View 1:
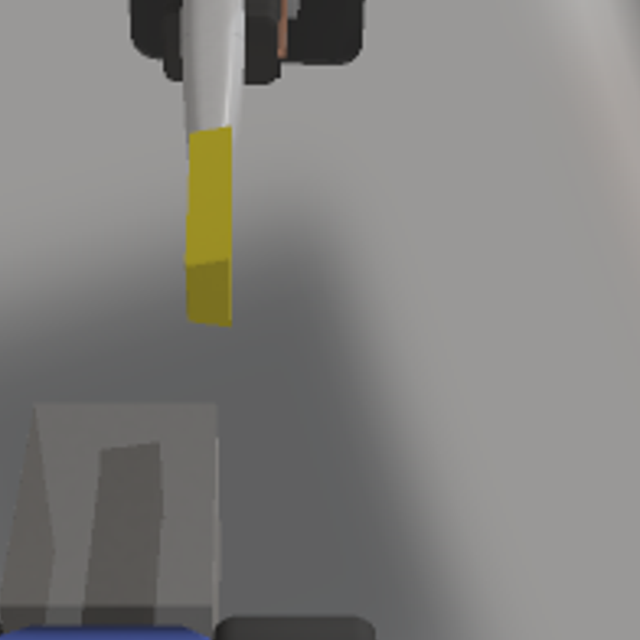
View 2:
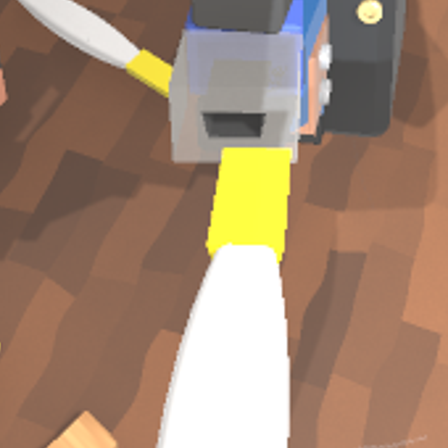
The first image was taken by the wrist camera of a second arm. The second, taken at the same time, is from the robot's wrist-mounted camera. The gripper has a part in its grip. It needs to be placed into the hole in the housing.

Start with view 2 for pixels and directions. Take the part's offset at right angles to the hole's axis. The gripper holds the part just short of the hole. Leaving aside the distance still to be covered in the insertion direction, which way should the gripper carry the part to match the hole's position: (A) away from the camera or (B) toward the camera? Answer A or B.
A
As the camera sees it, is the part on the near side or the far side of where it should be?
the near side
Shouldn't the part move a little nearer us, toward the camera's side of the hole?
No
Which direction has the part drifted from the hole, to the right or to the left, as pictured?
It has drifted to the right.
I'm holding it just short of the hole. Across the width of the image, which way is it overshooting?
To the right.
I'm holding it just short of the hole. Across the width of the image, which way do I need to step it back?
To the left.
